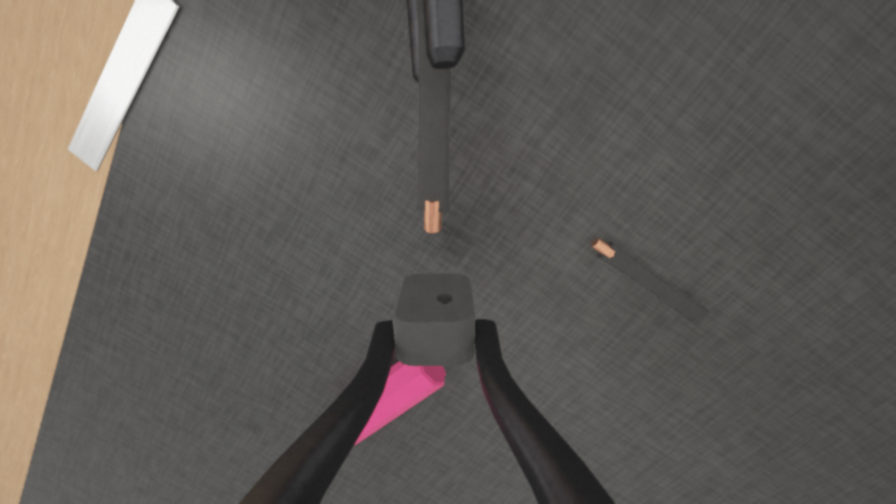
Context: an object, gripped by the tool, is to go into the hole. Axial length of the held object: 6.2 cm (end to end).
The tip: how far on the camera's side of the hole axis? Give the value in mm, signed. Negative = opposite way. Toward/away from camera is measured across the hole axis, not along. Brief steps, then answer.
Tip at [432, 229], hole at [445, 298]
Gap along the axis ≈ 27.4 mm
Pushed straight in, it lands at [436, 310]
Its miss has a component of 12.2 px toward the camera
Scale that way ≈ 1.67 px/mm
Offset = 12.2 / 1.67 = 7.3 mm
So: 7.3

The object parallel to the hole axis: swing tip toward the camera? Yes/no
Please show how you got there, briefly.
If it were straight, the object would be seen about 70° from end-on
It's seen about 67° from end-on
Its rear end leans 70 - 67 = 3° toward the camera, so its tip points away from the camera
So: Yes

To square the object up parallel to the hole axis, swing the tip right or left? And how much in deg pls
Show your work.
Tip at [432, 229]
30 mm back along its center line: [434, 117]
If it were straight, that would be at [428, 116]
The difference has a component of 6.3 px right
At about 4.03 px/mm, that's 6.3 / 4.03 = 1.6 mm
Its rear end leans asin(1.6 / 30) = 3° that way, so its tip points left
So: Right, 3 degrees
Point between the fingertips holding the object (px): [436, 74]
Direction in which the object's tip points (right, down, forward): [-0.03, 0.89, 0.45]
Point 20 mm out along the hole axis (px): [443, 242]
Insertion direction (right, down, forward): [0.02, 0.91, 0.41]
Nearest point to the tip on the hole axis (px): [442, 220]
